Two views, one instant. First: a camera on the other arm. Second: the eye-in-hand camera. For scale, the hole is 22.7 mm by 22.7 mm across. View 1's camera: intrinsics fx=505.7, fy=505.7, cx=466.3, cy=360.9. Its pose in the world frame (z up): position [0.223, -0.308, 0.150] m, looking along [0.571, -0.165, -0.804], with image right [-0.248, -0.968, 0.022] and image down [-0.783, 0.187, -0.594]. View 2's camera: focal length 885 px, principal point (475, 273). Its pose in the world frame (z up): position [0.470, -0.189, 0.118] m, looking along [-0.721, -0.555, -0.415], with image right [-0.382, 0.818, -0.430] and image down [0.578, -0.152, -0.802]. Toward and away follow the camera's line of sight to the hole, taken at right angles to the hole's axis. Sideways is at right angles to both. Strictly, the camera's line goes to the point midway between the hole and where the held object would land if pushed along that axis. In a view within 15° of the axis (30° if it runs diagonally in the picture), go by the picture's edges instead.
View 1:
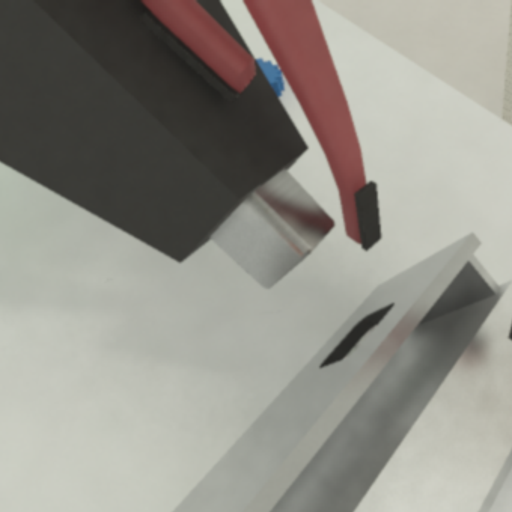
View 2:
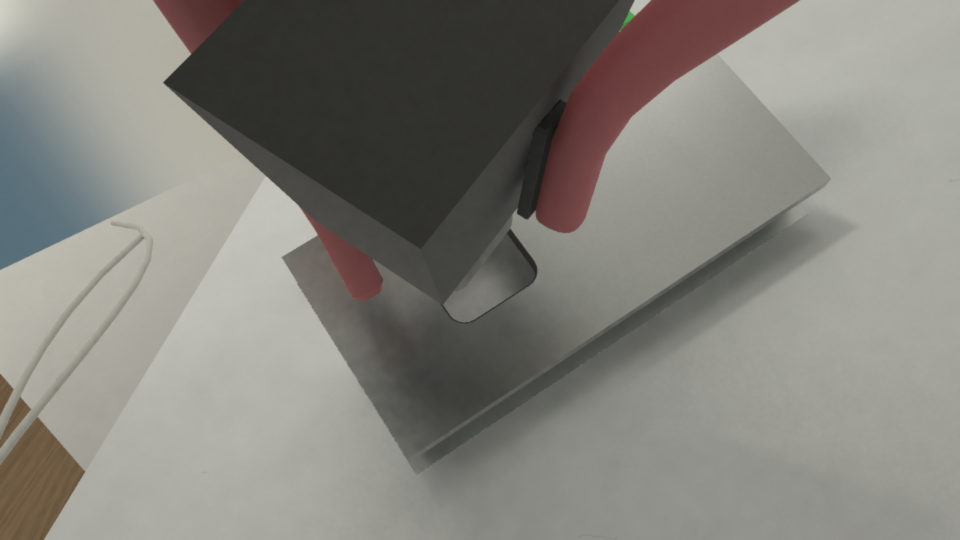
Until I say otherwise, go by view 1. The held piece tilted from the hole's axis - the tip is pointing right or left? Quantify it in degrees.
Right, 1°

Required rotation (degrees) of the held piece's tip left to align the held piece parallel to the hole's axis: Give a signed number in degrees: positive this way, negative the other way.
1

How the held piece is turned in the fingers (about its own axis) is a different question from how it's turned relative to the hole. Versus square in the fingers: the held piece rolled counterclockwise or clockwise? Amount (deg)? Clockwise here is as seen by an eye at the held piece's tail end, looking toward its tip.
0°

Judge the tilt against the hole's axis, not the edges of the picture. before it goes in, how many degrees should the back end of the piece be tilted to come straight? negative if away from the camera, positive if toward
-3°

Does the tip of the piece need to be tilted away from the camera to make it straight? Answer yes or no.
no

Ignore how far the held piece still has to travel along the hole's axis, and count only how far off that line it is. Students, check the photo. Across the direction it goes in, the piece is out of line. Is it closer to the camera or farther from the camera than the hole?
Farther

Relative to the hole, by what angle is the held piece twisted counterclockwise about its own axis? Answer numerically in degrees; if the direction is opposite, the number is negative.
21

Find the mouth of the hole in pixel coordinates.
(356, 335)

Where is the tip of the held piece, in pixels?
(302, 256)

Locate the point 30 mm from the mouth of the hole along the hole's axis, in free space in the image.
(278, 256)

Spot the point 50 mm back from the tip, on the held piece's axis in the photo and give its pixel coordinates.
(144, 100)

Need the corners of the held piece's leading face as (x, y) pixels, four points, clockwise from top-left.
(297, 257), (338, 222), (309, 255), (265, 292)

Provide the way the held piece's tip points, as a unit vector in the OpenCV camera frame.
[0.63, 0.67, 0.40]

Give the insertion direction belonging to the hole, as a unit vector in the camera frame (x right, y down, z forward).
[0.62, 0.69, 0.36]

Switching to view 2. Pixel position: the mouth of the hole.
(473, 263)

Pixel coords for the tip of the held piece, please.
(446, 231)

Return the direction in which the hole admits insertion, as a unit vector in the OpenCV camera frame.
[0.05, 0.35, 0.94]

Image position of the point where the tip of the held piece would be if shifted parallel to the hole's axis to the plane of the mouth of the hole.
(454, 275)

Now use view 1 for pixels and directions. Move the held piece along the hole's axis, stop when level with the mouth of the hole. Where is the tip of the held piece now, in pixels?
(366, 323)
